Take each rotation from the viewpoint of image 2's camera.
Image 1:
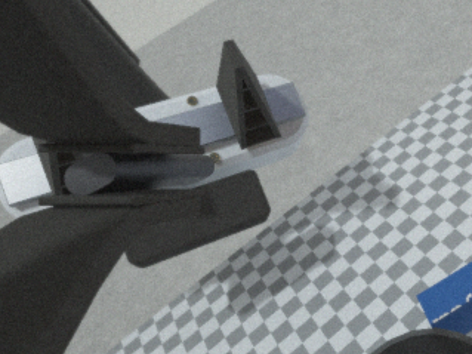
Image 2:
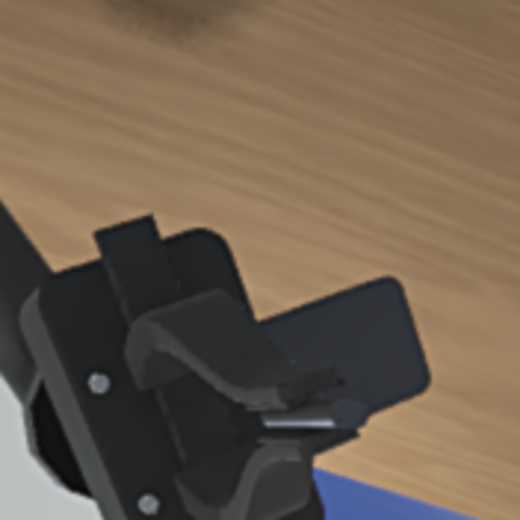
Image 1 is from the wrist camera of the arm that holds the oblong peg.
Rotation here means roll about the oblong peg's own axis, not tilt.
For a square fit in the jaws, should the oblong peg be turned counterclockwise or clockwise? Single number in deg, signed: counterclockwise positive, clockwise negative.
27
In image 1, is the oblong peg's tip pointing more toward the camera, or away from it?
away
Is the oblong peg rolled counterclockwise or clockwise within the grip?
clockwise
